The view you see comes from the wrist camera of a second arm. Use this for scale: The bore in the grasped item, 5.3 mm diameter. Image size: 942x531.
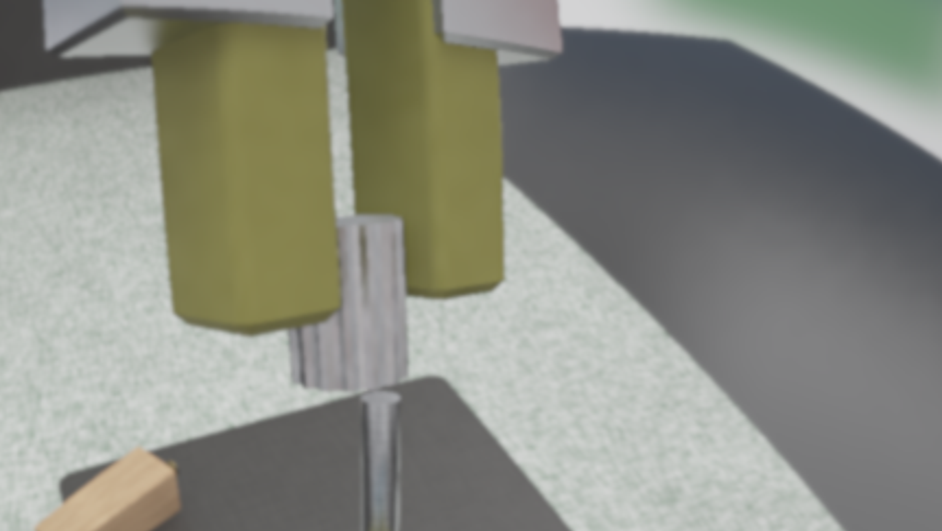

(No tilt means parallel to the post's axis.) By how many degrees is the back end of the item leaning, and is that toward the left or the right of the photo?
2°, toward the left.
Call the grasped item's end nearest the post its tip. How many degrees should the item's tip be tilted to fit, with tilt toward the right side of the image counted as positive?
-2°
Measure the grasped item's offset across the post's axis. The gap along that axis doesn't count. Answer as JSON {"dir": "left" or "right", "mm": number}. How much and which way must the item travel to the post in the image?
{"dir": "right", "mm": 4}
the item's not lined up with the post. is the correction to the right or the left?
to the right
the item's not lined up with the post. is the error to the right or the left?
to the left
